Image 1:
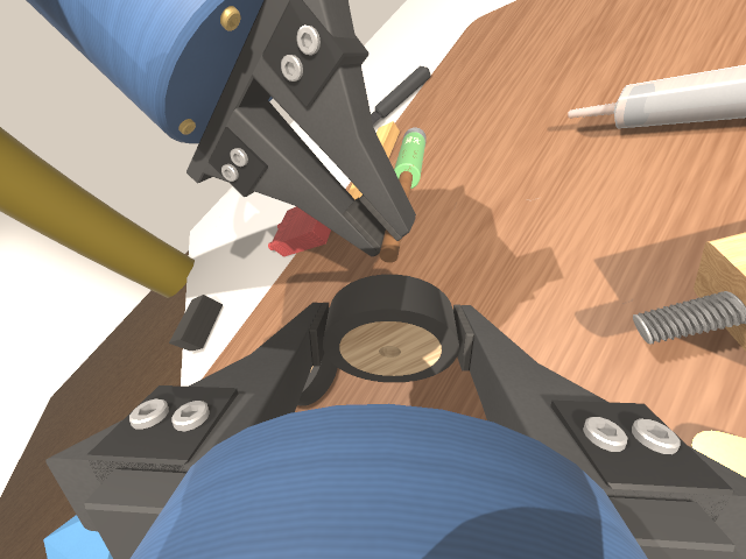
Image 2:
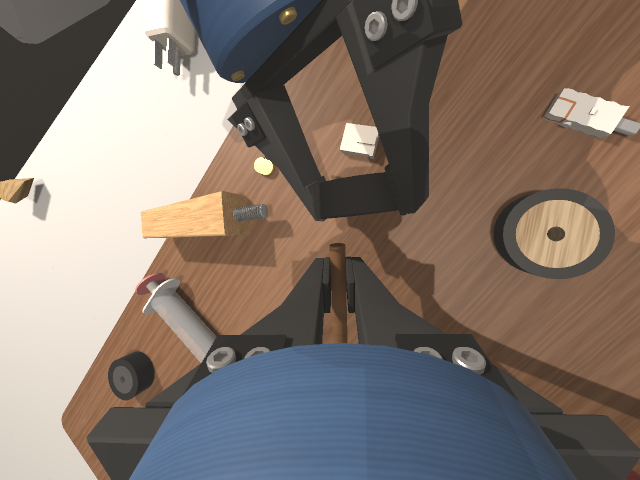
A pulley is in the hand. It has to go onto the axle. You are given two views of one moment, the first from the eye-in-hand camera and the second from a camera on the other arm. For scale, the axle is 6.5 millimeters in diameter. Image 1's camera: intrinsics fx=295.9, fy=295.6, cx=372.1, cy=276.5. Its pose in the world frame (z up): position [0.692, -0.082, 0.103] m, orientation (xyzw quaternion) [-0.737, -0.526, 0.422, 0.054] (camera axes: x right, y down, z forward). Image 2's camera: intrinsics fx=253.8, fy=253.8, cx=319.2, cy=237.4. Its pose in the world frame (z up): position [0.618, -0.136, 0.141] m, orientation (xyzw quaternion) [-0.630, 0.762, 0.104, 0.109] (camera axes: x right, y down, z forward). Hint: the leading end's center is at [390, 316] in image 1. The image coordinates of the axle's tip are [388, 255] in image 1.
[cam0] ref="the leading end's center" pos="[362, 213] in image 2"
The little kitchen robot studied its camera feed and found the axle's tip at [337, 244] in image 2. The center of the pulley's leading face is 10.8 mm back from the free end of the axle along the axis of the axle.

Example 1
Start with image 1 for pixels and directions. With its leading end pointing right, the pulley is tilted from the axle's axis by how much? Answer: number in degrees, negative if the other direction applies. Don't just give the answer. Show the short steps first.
Leading end at [390, 316]
10 mm back along its center line: [390, 339]
If it were straight, that would be at [386, 339]
The difference has a component of 3.8 px right
At about 2.95 px/mm, that's 3.8 / 2.95 = 1.3 mm
Its tail end leans asin(1.3 / 10) = 7° that way, so its leading end points left
Answer: -7

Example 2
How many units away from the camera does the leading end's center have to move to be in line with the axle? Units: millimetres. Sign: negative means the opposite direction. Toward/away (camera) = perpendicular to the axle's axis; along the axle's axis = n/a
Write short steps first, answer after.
Image 1: leading end at [390, 316], axle at [388, 255]
Image 2: leading end at [362, 213], axle at [337, 244]
Let g be the gap along the axis, d the offset away from image 1's camera, and s the offset to the right in image 1
s ≈ 4.8 mm
In image 1 it looks 21.3 mm out along the axis: 0.65 g + 0.76 d - 0.03 s = 21.3
In image 2 it looks 14.1 mm out along the axis: 0.97 g + 0.14 d + 0.19 s = 14.1
Solving: g = 10.9 mm, d = 18.9 mm
Answer: -18.9
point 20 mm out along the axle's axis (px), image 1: [378, 298]
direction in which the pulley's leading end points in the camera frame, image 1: [0.05, -0.70, 0.71]
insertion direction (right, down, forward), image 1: [0.18, -0.69, 0.70]
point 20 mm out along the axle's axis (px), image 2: [335, 195]
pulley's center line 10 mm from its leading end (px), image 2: [360, 191]
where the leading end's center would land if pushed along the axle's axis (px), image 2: [362, 236]
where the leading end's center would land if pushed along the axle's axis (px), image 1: [394, 294]
